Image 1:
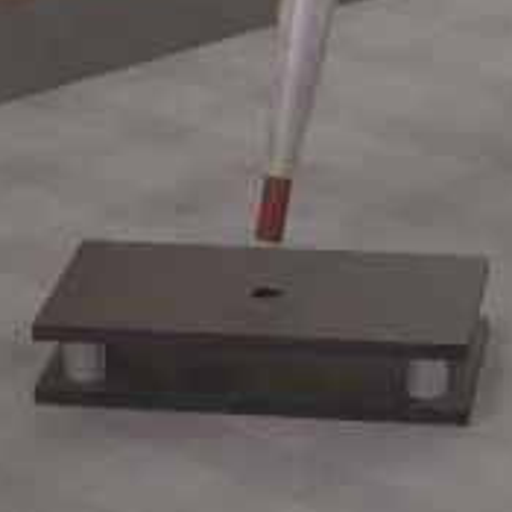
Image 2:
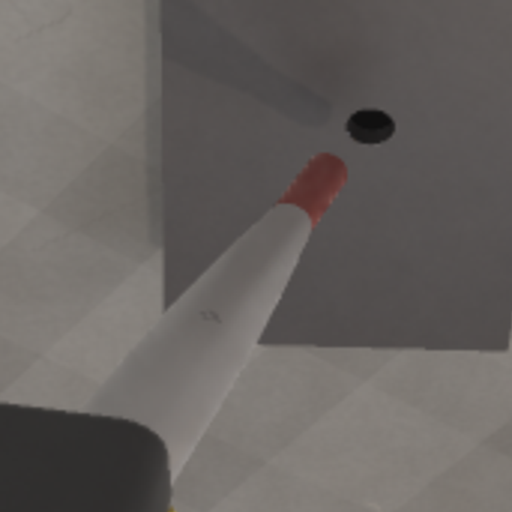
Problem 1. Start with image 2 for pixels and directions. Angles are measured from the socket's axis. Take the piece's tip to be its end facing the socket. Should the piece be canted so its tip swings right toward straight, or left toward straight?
Left
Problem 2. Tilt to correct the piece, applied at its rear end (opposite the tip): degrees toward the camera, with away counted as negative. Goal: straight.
-8°
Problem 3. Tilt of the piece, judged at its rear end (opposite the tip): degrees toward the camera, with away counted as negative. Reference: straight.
8°
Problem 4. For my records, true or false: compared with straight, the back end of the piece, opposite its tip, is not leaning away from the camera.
True
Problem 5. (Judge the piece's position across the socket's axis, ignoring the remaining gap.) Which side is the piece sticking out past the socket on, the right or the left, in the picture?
left
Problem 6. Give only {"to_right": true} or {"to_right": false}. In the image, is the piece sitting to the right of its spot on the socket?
{"to_right": false}
